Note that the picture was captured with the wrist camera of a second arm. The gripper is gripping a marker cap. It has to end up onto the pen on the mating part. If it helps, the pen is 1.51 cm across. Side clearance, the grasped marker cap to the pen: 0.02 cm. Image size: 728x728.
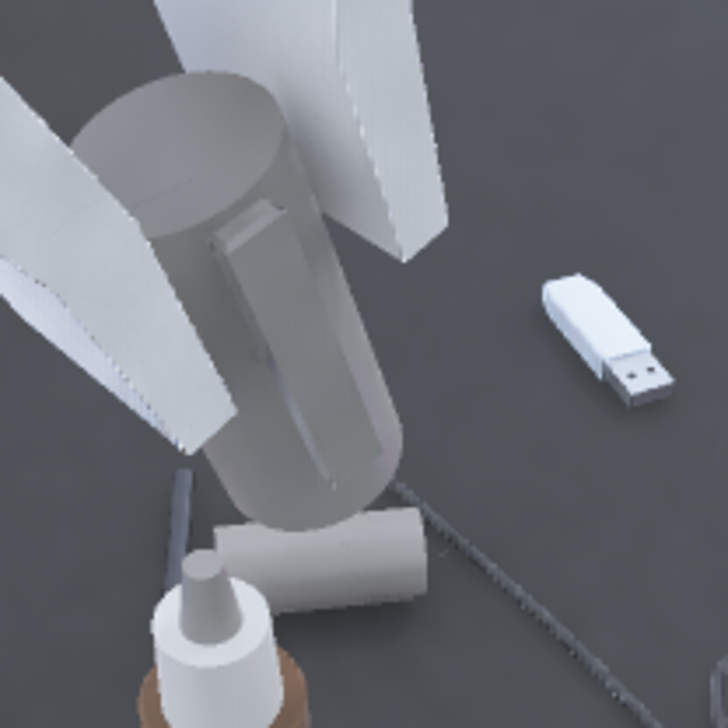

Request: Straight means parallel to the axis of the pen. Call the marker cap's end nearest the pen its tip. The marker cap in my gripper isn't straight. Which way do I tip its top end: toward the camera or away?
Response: Away from the camera.
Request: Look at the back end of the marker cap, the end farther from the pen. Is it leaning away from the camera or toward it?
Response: Toward it
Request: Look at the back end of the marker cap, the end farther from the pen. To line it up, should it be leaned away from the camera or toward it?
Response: Away
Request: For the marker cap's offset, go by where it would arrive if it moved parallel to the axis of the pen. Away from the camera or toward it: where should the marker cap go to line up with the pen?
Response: Away from it
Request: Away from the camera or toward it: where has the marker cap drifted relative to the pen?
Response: Toward it
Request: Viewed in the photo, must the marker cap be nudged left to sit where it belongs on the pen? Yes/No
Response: Yes
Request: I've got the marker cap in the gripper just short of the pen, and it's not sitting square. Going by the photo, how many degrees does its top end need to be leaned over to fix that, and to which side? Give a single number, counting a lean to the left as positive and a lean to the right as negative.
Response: -14°
